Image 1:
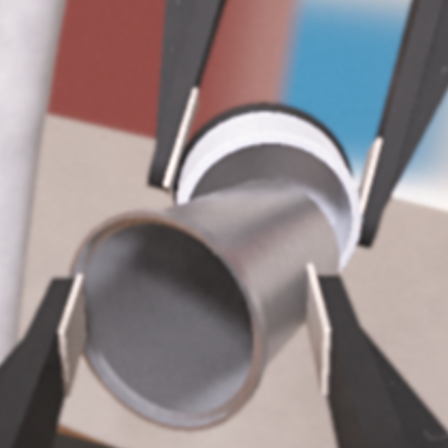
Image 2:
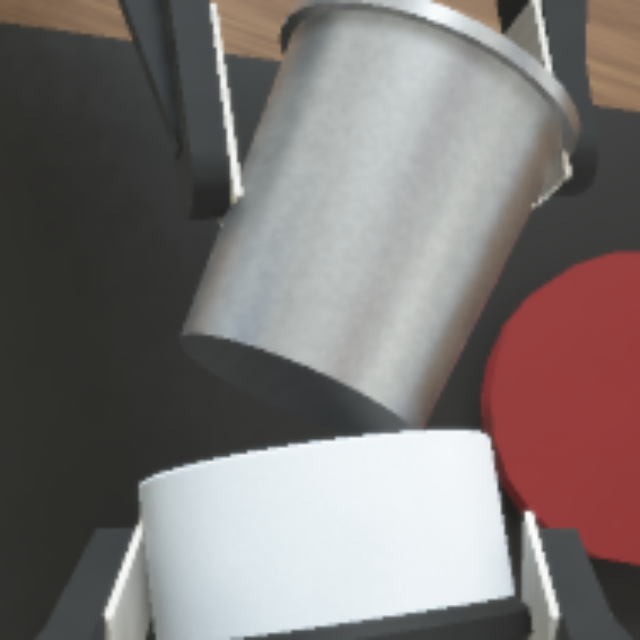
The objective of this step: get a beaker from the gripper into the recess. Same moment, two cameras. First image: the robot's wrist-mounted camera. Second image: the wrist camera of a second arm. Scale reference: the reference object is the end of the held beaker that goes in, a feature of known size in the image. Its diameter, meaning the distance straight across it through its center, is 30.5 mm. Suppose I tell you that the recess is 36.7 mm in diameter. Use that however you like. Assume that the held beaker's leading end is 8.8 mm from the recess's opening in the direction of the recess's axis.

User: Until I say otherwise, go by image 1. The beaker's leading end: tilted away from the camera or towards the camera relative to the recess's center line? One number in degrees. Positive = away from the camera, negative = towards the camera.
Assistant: 9
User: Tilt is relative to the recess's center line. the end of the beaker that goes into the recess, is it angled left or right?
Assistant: right
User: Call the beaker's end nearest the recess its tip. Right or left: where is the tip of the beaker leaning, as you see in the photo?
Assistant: right
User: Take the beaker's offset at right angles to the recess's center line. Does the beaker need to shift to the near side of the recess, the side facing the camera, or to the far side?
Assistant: near
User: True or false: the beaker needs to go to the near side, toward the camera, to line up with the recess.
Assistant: True
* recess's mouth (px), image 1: (268, 222)
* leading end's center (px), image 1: (271, 250)
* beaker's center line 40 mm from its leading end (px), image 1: (166, 318)
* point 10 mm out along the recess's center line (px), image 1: (271, 240)
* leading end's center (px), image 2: (298, 392)
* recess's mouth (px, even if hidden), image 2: (314, 462)
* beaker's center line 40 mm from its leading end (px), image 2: (422, 103)
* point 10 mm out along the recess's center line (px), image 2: (303, 377)
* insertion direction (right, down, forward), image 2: [0.14, 0.98, -0.16]
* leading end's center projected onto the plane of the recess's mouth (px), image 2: (308, 465)
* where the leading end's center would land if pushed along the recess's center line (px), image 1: (269, 234)
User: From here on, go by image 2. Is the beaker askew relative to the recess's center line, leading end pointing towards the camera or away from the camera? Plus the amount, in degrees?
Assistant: towards, 4°
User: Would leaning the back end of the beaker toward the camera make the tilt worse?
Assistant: No
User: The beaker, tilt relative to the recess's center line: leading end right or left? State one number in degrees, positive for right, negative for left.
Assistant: -30
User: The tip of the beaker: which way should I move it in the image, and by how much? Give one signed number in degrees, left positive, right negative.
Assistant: -30°
